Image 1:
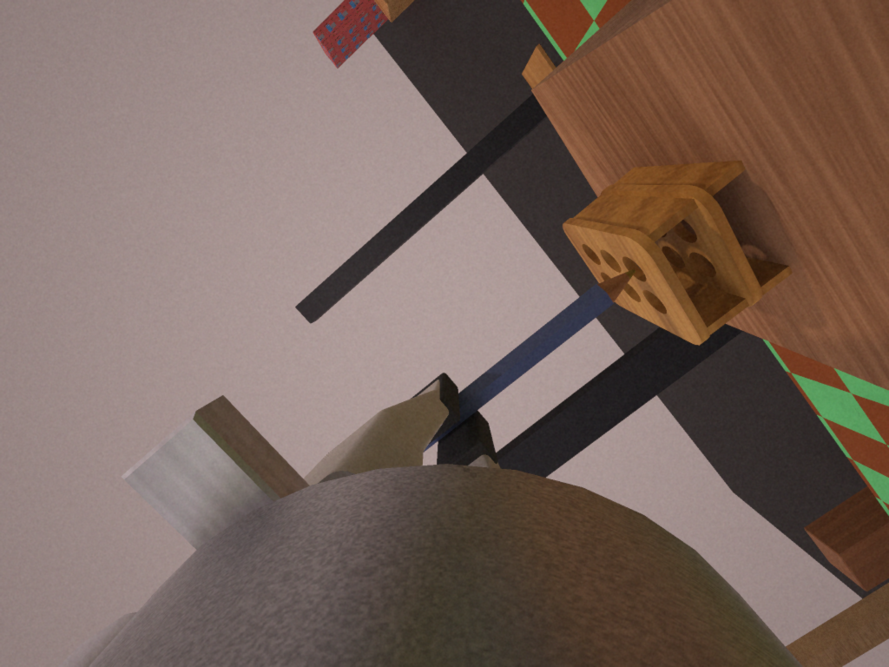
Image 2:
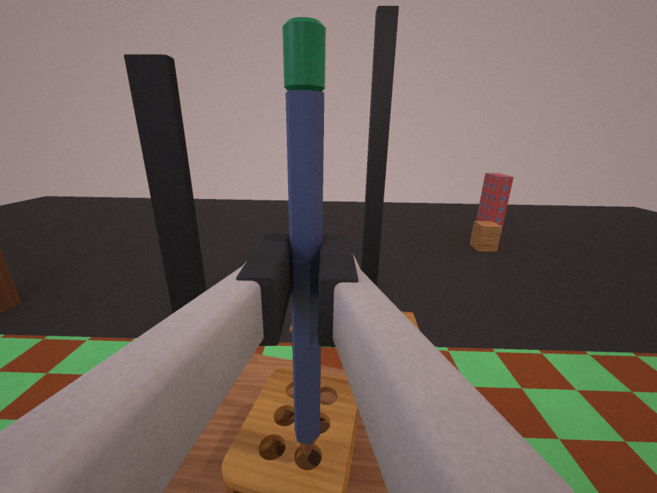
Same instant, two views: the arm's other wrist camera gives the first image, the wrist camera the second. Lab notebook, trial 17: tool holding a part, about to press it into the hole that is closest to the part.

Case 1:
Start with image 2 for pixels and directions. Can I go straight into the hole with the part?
Yes. It's lined up and straight, so push it straight in.
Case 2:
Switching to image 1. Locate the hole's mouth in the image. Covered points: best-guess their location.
(634, 269)
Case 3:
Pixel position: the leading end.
(634, 270)
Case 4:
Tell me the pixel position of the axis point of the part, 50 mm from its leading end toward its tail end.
(512, 366)
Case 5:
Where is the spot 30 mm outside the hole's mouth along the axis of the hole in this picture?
(559, 328)
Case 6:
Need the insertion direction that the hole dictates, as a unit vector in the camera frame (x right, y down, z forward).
[0.76, -0.63, -0.13]
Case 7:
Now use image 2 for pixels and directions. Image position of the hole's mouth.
(308, 455)
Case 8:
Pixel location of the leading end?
(307, 456)
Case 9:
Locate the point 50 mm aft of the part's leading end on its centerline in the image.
(306, 348)
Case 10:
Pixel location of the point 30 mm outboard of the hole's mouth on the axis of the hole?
(307, 395)
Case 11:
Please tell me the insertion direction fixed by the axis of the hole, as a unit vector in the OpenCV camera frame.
[-0.01, 0.94, 0.35]
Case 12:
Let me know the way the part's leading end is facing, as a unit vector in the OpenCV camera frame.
[-0.02, 0.94, 0.35]
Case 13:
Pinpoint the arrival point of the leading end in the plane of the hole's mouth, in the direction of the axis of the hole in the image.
(307, 456)
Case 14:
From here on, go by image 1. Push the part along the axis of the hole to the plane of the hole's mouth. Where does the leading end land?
(634, 270)
